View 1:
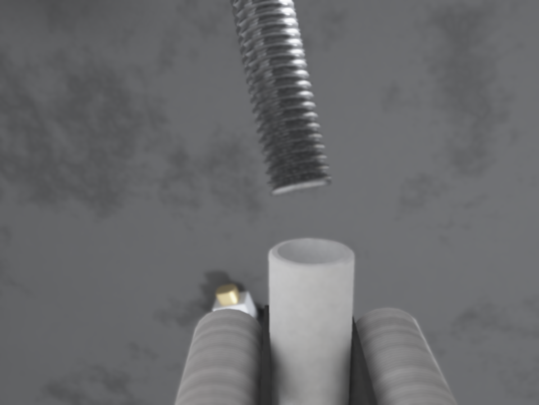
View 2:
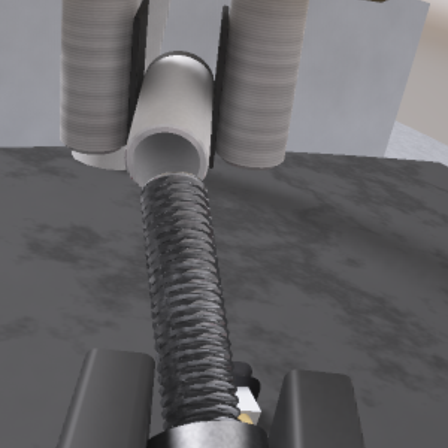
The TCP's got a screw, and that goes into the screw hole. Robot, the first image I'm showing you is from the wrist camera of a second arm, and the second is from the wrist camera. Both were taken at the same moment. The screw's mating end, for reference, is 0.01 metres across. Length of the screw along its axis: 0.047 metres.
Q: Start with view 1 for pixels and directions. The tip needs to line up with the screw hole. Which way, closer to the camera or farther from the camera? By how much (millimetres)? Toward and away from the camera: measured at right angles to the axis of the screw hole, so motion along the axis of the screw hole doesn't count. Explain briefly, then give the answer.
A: View 1: tip at x=301, y=190, screw hole at x=311, y=251
View 2: tip at x=173, y=191, screw hole at x=166, y=162
Let g be the gap along the axis, d the offset away from view 1's camera, and s the offset to the right in view 1
s ≈ -1.7 mm
In view 1 it looks 9.0 mm out along the axis: 0.94 g + 0.35 d = 9.0
In view 2 it looks 4.1 mm out along the axis: 0.51 g + 0.86 d = 4.1
Solving: g = 10.0 mm, d = -1.2 mm
Answer: Farther, 1.2 mm
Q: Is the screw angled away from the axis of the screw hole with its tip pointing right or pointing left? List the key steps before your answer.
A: Tip at x=301, y=190
20 mm back along its center line: x=275, y=63
If it were straight, that would be at x=302, y=51
The difference has a component of 28.7 px left
At about 6.81 px/mm, that's 28.7 / 6.81 = 4.2 mm
Its back end leans asin(4.2 / 20) = 12° that way, so its tip points right
Answer: Right
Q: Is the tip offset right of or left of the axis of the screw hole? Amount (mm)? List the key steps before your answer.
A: Tip at x=301, y=190, screw hole at x=311, y=251
Gap along the axis ≈ 10.0 mm
Pushed straight in, it lands at x=300, y=253
Its miss has a component of 10.7 px left
Scale that way ≈ 6.39 px/mm
Offset = 10.7 / 6.39 = 1.7 mm
Answer: Left, 1.7 mm
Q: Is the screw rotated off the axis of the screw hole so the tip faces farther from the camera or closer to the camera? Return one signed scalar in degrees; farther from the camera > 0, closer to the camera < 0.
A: -18
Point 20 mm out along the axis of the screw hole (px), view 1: x=313, y=123
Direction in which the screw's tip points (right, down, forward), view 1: [0.20, 0.98, -0.07]
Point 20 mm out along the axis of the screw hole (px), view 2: x=154, y=234
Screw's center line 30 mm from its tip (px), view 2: x=196, y=376
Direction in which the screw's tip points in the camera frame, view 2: [-0.09, -0.90, 0.43]
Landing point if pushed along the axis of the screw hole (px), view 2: x=177, y=157
